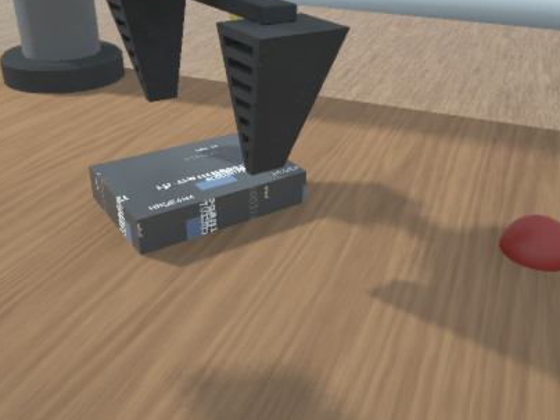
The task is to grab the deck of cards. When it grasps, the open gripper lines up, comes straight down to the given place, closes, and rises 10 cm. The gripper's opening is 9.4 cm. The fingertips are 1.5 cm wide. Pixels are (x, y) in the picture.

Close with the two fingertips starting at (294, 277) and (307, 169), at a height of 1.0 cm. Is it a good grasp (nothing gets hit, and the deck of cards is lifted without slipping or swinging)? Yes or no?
No
